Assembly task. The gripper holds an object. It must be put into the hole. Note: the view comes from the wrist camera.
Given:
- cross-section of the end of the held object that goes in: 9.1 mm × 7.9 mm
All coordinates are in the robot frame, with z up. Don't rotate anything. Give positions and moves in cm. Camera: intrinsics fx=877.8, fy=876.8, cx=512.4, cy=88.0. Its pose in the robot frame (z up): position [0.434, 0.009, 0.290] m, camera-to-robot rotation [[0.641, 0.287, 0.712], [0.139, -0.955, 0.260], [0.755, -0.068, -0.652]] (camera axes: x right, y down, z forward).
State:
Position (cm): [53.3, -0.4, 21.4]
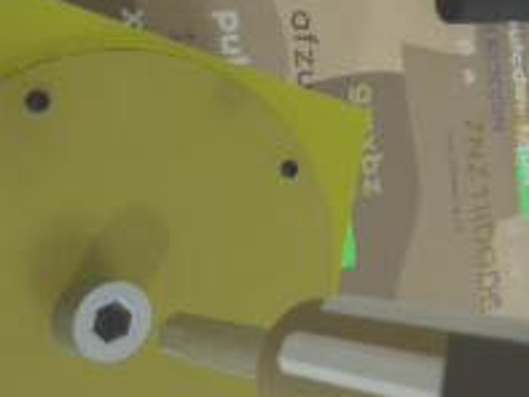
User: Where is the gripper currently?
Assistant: [53.3, -0.4, 21.4]
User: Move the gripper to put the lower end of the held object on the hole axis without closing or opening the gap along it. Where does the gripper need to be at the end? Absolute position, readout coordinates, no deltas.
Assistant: [53.1, -0.4, 21.4]
